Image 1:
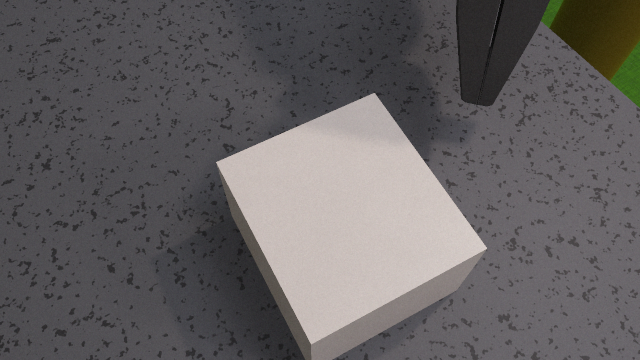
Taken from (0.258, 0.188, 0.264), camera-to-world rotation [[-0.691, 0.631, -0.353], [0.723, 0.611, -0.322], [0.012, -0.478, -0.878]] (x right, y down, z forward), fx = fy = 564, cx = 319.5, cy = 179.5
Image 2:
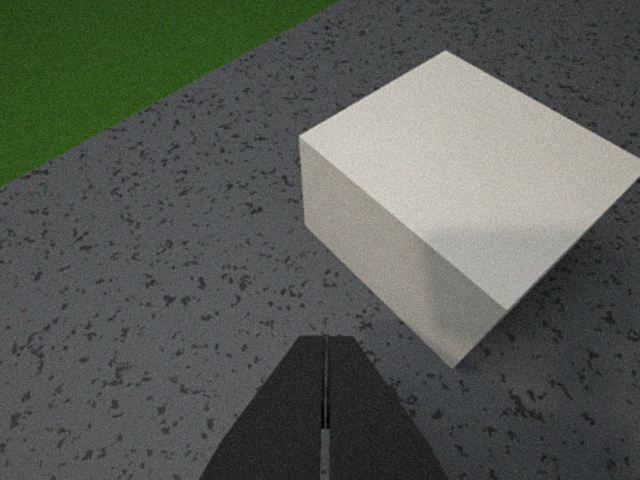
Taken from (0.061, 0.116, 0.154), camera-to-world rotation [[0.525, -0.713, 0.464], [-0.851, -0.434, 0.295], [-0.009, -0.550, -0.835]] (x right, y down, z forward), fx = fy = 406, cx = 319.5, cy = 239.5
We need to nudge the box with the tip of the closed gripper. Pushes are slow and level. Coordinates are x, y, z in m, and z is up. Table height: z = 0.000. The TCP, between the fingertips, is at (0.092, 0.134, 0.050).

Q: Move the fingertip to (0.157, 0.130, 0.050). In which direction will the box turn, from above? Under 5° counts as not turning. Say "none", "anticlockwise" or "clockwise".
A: none

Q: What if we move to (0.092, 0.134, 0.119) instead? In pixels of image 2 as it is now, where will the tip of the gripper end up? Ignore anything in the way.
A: (328, 151)

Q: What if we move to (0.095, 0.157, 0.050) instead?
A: (261, 295)
